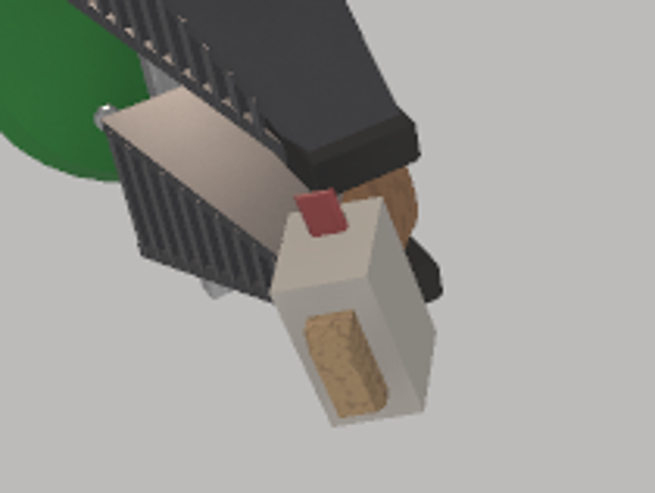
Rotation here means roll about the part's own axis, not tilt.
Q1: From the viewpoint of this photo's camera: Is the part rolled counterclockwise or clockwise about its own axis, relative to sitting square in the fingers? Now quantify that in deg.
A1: 11 degrees counterclockwise
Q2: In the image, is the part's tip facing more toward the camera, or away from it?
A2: Toward
